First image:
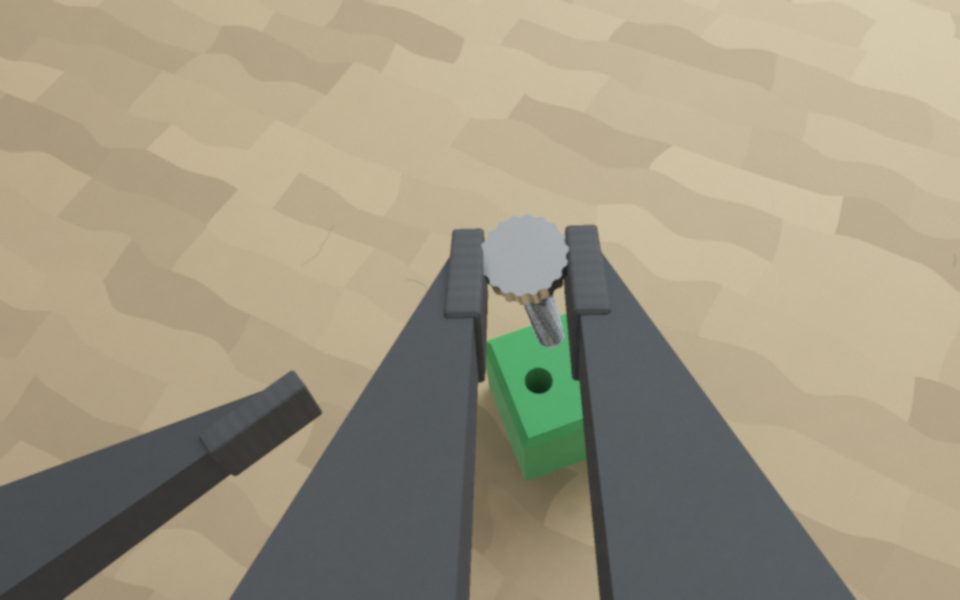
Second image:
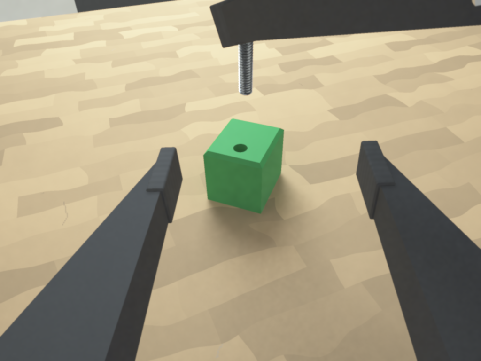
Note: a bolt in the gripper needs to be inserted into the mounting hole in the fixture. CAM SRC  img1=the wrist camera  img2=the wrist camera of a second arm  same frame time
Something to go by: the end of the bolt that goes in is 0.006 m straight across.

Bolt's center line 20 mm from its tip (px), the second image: (245, 50)

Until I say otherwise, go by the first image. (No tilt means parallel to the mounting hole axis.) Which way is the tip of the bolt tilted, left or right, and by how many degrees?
Right, 6.6 degrees

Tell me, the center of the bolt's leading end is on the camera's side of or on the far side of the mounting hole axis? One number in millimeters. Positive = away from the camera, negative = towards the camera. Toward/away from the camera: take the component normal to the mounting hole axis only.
-1.6

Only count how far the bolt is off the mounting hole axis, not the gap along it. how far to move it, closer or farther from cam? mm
farther, 1.6 mm

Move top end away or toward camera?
away

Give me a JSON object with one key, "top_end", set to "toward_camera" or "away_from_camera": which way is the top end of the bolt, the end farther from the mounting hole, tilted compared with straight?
{"top_end": "toward_camera"}
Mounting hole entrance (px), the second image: (240, 148)
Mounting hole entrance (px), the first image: (538, 380)
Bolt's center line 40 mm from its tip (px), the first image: (525, 259)
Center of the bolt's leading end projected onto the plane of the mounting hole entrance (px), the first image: (548, 387)
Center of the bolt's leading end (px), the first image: (550, 335)
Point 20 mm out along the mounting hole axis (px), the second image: (239, 112)
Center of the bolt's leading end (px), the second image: (245, 91)
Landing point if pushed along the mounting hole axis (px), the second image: (246, 147)

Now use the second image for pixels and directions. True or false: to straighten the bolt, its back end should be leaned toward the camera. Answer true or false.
false

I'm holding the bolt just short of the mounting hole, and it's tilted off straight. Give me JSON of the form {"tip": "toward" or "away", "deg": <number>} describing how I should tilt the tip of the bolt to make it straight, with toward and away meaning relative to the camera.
{"tip": "toward", "deg": 9.8}

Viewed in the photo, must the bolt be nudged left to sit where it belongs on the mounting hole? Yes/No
Yes

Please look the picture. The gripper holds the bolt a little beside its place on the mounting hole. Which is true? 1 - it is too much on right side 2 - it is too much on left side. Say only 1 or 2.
1
